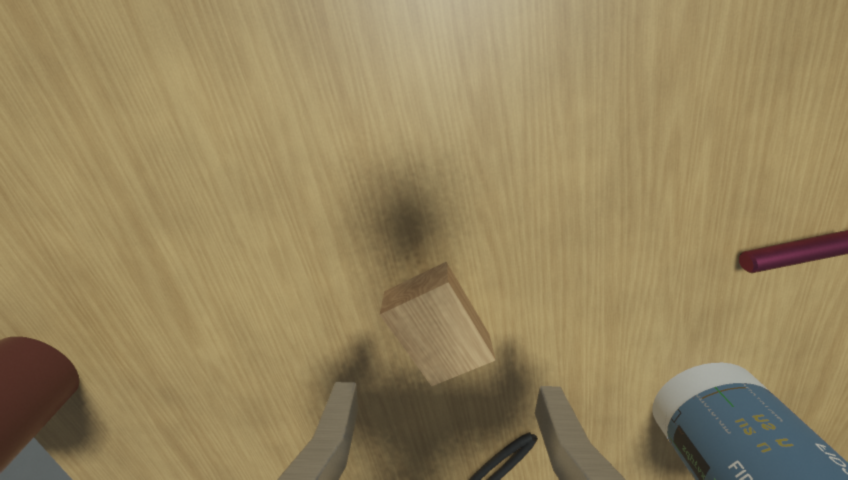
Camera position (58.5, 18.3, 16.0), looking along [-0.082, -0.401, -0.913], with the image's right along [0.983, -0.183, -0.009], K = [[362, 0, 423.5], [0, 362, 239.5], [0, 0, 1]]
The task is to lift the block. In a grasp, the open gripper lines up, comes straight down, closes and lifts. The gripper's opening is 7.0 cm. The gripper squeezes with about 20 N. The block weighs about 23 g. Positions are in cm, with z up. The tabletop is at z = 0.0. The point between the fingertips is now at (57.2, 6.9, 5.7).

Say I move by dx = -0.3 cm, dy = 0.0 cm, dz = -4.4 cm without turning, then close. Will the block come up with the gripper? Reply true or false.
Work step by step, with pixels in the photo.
Open fingertips: (366, 327) and (505, 329)
Their height above the table: 1.2 cm
Way in: clear.
The fingers overlap it by 0.8 cm from their tips.
Width at the pads: 4.8 cm
Once gripped, the pads press on it about 10° from head-on.
Weight: about 23 g
Center of mass: (438, 325), 0.0 cm horizontally from the middle of where it's gripped
The pads can hold that.
Answer: true
